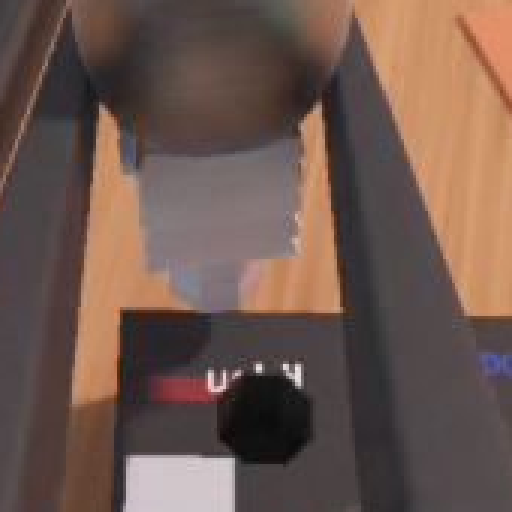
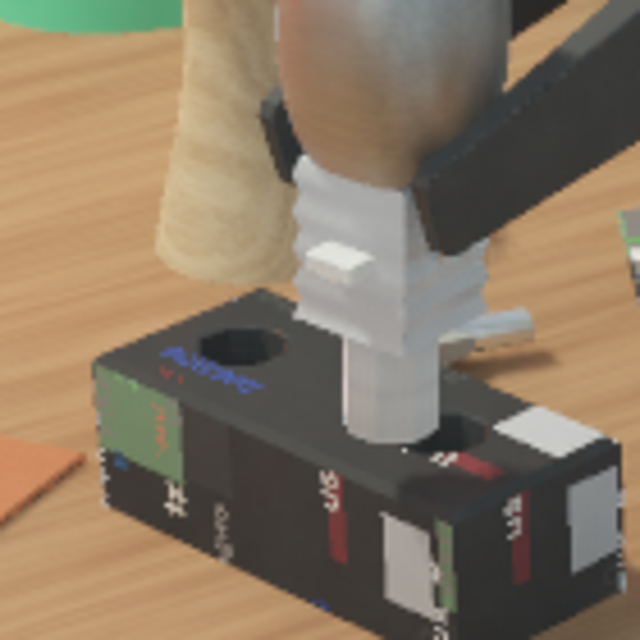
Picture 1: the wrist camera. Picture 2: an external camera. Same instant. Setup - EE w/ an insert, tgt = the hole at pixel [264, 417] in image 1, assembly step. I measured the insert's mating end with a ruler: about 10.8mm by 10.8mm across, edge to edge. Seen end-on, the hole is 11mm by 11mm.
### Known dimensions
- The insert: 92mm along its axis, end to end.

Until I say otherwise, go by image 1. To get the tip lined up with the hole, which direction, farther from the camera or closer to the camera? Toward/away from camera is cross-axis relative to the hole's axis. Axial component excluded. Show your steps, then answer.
Image 1: tip at (213, 273), hole at (264, 417)
Image 2: tip at (390, 423), hole at (441, 432)
Let g be the gap along the axis, d the offset away from image 1's camera, and s the offset to the right in image 1
s ≈ -7.7 mm
In image 1 it looks 15.2 mm out along the axis: 0.47 g + 0.88 d + 0.04 s = 15.2
In image 2 it looks 1.3 mm out along the axis: 0.89 g - 0.27 d + 0.37 s = 1.3
Solving: g = 8.6 mm, d = 13.0 mm
Final answer: Closer
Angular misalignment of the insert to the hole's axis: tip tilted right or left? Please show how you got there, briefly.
Tip at (213, 273)
30 mm back along its center line: (211, 118)
If it were straight, that would be at (225, 112)
The difference has a component of 13.6 px left
At about 9.71 px/mm, that's 13.6 / 9.71 = 1.4 mm
Its upper end leans asin(1.4 / 30) = 3° that way, so its tip points right
Final answer: Right
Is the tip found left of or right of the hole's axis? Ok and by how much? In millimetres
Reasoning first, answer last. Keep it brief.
Tip at (213, 273), hole at (264, 417)
Gap along the axis ≈ 8.5 mm
Pushed straight in, it lands at (210, 311)
Its miss has a component of 65.2 px left
Scale that way ≈ 8.48 px/mm
Offset = 65.2 / 8.48 = 7.7 mm
Final answer: Left, 7.7 mm
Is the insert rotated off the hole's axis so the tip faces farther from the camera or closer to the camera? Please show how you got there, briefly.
If it were straight, the insert would be seen about 33° from end-on
It's seen about 31° from end-on
Its upper end leans 33 - 31 = 2° closer to the camera, so its tip points farther from the camera
Final answer: Farther
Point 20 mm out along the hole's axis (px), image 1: (277, 325)
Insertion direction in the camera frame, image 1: [-0.04, 0.69, 0.72]
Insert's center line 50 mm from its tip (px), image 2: (392, 37)
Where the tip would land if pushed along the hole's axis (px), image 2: (394, 486)
